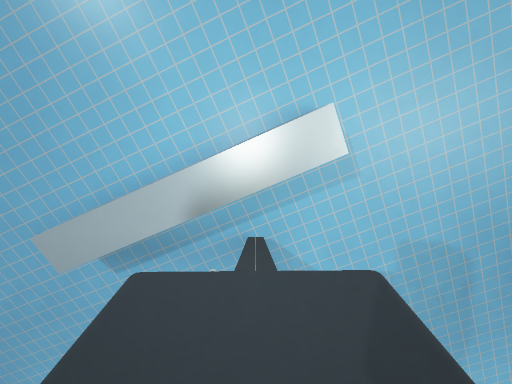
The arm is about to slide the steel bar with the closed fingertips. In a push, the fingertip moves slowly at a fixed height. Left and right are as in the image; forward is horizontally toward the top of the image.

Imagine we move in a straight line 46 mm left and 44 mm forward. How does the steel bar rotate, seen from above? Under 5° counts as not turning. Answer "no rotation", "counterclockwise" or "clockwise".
no rotation
